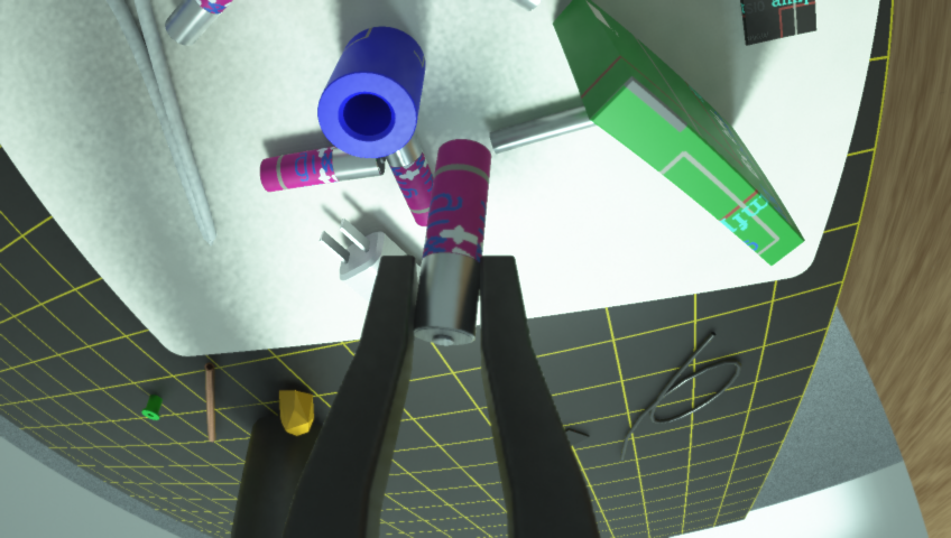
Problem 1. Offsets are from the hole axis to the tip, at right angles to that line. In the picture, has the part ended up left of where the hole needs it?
No

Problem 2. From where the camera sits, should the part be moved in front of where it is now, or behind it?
behind

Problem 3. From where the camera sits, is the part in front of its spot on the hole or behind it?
in front

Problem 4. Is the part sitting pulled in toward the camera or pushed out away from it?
Pulled in toward the camera, 7 mm.

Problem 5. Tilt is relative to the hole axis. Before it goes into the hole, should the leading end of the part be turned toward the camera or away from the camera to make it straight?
away

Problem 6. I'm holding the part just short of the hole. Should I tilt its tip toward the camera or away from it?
Away from the camera.

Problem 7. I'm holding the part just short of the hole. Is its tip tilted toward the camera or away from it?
Toward the camera.
